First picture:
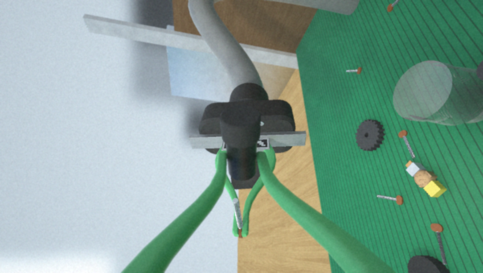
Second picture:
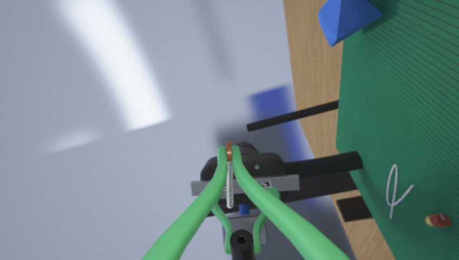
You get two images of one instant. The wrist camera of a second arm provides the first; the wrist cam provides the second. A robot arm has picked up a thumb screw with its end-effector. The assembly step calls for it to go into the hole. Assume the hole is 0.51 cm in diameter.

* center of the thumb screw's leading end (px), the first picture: (235, 200)
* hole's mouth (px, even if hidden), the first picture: (242, 169)
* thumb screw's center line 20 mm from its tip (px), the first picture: (238, 217)
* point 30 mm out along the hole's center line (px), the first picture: (243, 201)
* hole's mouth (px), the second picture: (241, 239)
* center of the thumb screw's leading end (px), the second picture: (230, 205)
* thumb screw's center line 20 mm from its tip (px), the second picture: (229, 177)
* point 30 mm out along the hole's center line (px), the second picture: (238, 203)
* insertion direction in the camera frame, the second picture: [0.09, 0.91, 0.41]
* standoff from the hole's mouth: 29 mm
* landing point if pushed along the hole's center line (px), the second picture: (233, 239)
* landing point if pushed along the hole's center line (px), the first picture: (233, 170)
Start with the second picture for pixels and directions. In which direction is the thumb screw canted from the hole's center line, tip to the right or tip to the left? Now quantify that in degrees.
3.9 degrees left
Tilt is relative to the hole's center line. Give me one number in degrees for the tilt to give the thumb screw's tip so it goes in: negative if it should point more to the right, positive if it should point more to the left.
-3.9°
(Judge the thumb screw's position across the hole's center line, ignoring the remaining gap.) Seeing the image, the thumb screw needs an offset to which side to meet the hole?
The right
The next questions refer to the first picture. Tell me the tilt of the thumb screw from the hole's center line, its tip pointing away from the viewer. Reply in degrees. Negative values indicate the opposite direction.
0.5
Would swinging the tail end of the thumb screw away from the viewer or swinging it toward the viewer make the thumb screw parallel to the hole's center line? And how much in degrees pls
0.5 degrees away
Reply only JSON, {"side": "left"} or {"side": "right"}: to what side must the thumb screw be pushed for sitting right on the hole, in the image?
{"side": "right"}
